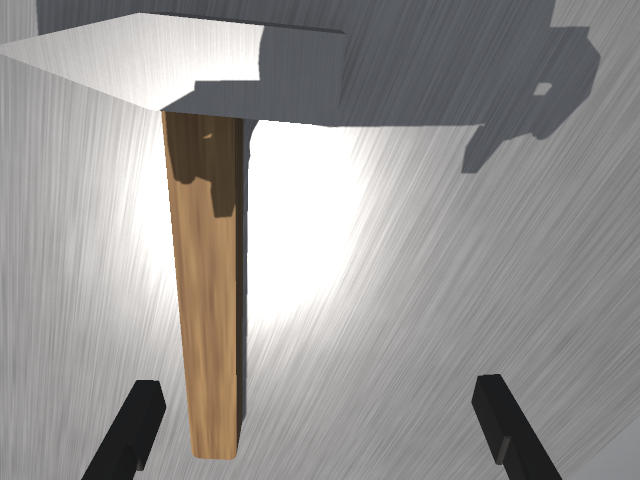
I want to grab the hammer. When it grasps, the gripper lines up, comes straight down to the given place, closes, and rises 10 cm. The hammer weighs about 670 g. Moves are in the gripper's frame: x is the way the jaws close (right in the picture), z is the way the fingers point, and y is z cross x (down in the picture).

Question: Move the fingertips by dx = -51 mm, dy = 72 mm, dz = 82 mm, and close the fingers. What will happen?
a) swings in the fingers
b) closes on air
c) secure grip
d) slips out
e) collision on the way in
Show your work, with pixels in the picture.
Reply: Open fingertips: [142, 363] and [309, 361]
Their height above the table: 8 mm
Way in: clear.
The fingers overlap it by 14 mm from their tips.
Width at the pads: 26 mm
Once gripped, the pads press on it head-on.
Weight: about 670 g
Center of mass: [212, 99], 142 mm horizontally from the middle of where it's gripped
That's more twist than the pads can resist.
Answer: a

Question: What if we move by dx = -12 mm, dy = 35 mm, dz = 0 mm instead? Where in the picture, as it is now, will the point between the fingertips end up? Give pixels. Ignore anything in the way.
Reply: [284, 463]

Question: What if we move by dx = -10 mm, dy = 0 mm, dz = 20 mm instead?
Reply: [287, 344]

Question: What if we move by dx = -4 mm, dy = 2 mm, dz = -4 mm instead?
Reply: [304, 408]

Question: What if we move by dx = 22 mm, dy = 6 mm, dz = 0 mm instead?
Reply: [390, 403]

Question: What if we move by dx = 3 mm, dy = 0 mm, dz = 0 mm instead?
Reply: [329, 390]

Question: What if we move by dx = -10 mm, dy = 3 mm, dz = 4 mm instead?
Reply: [286, 387]

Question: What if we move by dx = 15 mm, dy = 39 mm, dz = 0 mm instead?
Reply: [363, 469]
